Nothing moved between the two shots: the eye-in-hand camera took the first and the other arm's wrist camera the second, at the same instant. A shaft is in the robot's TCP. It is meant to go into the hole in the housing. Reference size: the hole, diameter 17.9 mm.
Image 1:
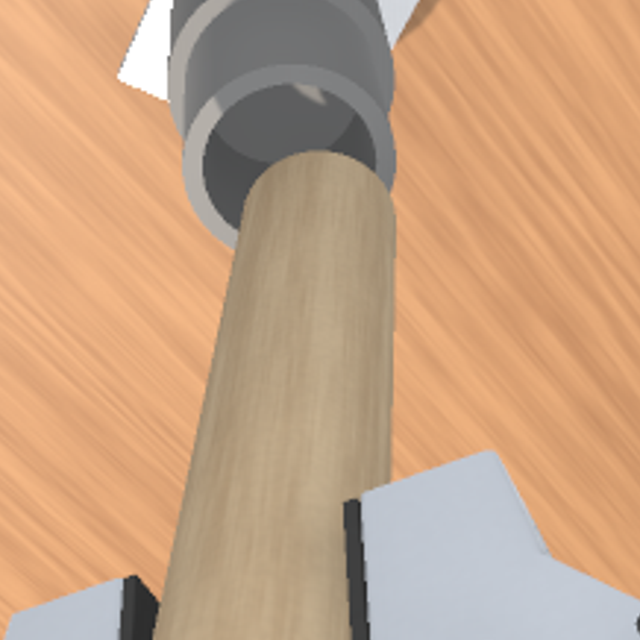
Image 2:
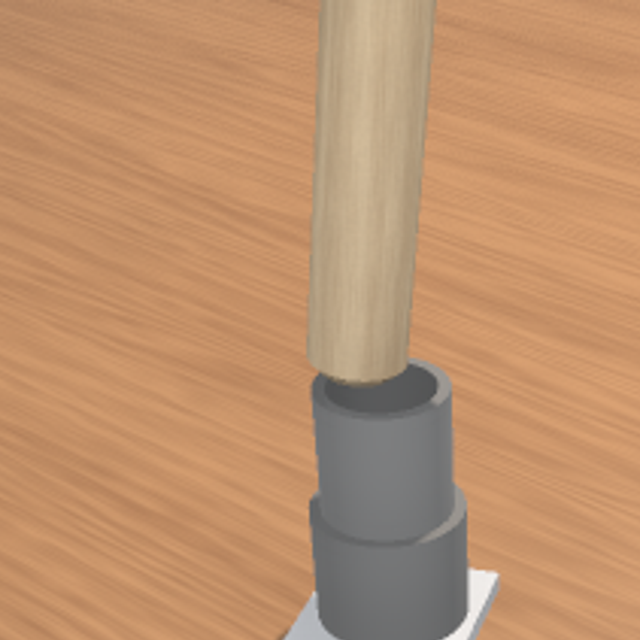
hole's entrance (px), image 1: [289, 167]
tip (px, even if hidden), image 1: [320, 215]
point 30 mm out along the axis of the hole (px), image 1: [304, 315]
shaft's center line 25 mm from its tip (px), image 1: [306, 332]
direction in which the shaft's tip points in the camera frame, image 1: [0.09, -0.57, 0.81]
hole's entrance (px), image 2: [381, 386]
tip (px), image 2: [356, 369]
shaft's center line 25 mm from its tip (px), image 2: [365, 216]
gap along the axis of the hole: 1 mm
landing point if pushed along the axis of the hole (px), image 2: [356, 373]
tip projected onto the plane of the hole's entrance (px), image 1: [319, 211]

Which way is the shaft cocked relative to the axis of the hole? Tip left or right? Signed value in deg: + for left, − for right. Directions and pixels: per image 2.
+6

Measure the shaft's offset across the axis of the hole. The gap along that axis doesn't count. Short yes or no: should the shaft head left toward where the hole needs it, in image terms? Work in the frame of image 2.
No

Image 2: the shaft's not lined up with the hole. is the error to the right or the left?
to the left

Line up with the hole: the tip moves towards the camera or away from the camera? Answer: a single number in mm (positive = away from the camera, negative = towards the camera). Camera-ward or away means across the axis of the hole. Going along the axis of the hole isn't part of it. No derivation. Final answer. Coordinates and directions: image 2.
-5

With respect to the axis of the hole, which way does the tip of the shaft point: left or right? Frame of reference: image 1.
right

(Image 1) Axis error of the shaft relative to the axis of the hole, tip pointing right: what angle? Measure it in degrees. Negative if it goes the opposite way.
+6
